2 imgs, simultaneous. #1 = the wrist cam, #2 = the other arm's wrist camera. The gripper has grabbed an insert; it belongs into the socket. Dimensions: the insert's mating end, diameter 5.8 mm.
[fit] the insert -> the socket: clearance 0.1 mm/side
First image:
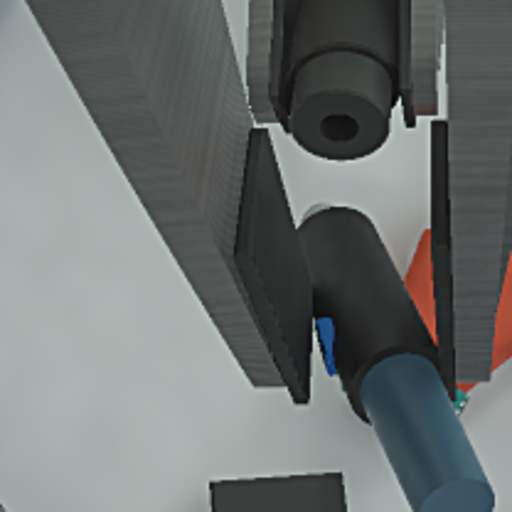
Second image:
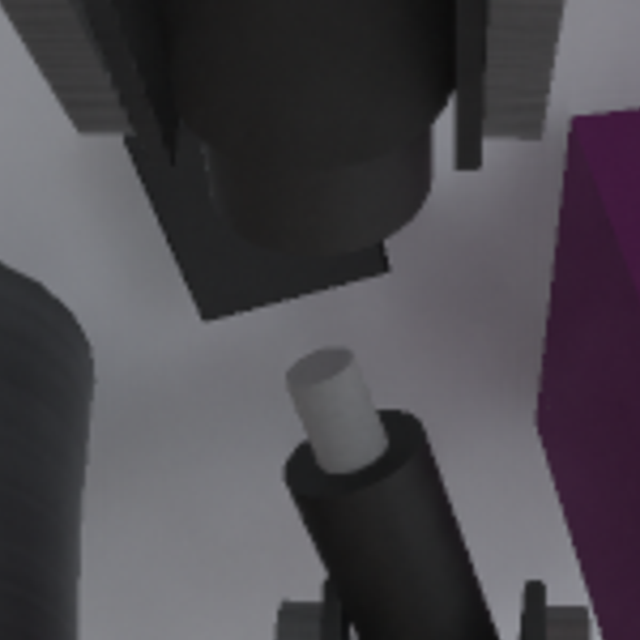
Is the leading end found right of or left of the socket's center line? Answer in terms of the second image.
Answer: left
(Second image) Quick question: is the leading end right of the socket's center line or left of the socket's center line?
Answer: left
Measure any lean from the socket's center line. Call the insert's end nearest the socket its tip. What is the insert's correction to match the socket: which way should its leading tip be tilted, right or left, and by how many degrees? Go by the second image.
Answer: Right, 15 degrees
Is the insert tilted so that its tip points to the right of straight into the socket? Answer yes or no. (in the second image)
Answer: no
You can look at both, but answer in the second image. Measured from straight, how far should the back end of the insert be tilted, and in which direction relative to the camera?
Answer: 24°, away from the camera
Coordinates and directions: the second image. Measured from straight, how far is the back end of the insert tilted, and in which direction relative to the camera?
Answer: 24°, toward the camera
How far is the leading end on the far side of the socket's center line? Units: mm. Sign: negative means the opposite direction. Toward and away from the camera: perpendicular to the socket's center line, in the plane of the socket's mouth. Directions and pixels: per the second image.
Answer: -1
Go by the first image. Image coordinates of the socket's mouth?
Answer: [339, 128]
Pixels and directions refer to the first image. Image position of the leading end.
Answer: [321, 220]
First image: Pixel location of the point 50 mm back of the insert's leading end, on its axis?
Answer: [429, 450]
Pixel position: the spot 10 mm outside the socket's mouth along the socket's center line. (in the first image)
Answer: [334, 175]
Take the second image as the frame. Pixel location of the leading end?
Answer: [318, 366]
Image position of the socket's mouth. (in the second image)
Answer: [320, 178]
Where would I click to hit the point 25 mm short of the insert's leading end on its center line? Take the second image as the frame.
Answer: [419, 614]
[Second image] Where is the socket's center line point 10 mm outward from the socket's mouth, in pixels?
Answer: [327, 276]
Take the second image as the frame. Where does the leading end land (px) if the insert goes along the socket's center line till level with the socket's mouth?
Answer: [303, 187]
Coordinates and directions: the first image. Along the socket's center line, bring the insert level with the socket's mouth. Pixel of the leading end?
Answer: [331, 124]
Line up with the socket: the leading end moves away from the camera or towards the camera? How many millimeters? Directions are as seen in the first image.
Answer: away, 1 mm
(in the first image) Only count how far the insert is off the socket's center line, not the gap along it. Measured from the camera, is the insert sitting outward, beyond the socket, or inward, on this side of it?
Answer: Inward
